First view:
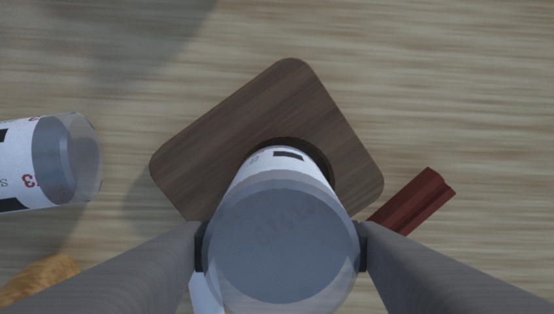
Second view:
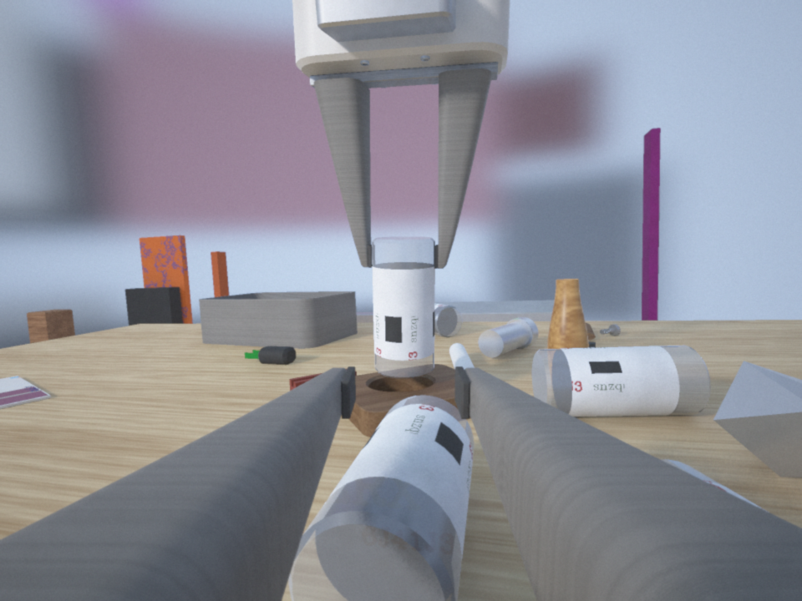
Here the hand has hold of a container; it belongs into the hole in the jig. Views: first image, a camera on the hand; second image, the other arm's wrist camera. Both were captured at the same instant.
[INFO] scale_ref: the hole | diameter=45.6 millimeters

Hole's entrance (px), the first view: [284, 186]
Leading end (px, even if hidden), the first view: [279, 188]
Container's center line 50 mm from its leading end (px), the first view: [279, 217]
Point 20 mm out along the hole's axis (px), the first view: [288, 199]
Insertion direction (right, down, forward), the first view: [-0.05, -0.23, 0.97]
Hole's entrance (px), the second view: [400, 381]
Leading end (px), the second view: [404, 368]
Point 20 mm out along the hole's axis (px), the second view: [399, 353]
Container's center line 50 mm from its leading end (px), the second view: [404, 298]
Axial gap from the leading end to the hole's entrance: 9 mm
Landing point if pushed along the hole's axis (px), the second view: [405, 382]
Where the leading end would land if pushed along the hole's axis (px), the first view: [278, 183]
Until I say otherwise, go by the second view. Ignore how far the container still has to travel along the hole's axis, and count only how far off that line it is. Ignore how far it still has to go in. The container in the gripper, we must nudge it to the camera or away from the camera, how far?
Away from the camera, 2 mm.
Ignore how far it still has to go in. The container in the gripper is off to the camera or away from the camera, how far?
To the camera, 2 mm.
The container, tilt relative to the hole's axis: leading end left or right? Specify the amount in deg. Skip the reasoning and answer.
Left, 1.8 degrees
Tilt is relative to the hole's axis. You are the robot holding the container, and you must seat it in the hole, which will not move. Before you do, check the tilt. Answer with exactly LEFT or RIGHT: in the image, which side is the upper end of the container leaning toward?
RIGHT
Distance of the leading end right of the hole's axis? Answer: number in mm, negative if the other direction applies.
+3
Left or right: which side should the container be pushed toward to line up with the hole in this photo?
left
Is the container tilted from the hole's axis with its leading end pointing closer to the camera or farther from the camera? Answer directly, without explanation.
Farther
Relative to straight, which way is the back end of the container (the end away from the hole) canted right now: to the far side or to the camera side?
Camera side
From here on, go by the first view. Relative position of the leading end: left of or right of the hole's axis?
Left
